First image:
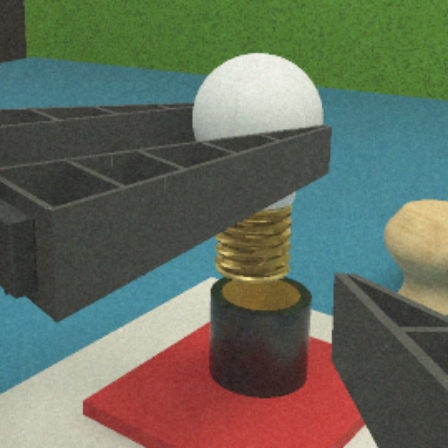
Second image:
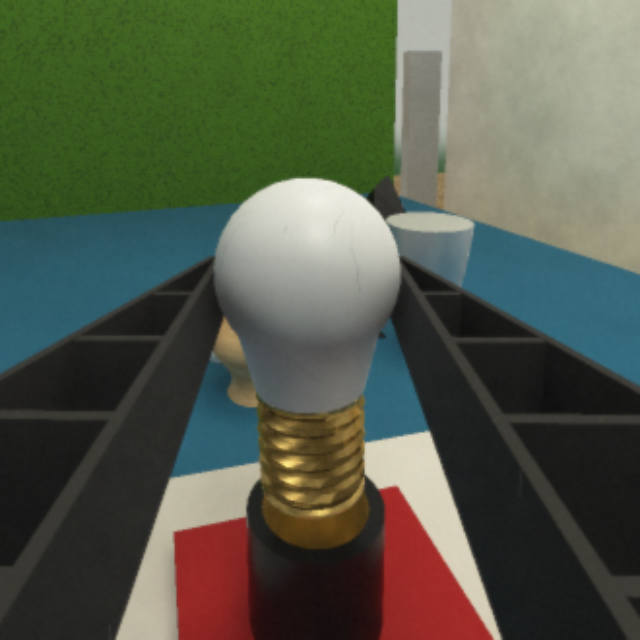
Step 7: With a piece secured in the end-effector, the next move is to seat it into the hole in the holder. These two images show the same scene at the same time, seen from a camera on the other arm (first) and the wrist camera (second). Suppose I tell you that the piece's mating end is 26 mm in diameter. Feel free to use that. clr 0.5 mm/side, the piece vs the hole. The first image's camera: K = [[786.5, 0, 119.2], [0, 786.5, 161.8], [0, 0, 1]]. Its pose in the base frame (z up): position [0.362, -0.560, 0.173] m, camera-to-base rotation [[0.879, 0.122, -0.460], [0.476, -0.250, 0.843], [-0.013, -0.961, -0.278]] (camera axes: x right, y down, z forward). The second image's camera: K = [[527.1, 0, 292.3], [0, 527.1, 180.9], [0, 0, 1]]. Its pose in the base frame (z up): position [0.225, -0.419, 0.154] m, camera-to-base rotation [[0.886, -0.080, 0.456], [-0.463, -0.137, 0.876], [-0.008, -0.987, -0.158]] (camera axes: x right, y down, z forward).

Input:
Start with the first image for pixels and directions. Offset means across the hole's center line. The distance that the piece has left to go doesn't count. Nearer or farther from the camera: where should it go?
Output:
farther
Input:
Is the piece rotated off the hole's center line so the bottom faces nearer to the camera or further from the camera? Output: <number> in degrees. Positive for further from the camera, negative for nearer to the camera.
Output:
-2
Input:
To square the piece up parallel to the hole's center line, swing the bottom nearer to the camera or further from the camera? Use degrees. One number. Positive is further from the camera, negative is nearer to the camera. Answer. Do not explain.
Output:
2
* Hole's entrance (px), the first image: (260, 292)
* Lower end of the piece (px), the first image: (251, 269)
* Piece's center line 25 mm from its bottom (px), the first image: (254, 200)
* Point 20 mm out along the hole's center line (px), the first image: (262, 239)
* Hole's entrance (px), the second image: (315, 504)
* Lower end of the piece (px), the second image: (312, 481)
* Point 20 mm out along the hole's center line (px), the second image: (315, 432)
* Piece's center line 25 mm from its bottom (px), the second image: (309, 385)
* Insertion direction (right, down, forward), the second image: [0.01, 0.99, 0.16]
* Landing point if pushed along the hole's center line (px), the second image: (312, 515)
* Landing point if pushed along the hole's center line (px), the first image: (251, 294)
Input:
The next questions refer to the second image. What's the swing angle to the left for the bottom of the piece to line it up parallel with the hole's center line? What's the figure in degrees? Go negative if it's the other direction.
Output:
1
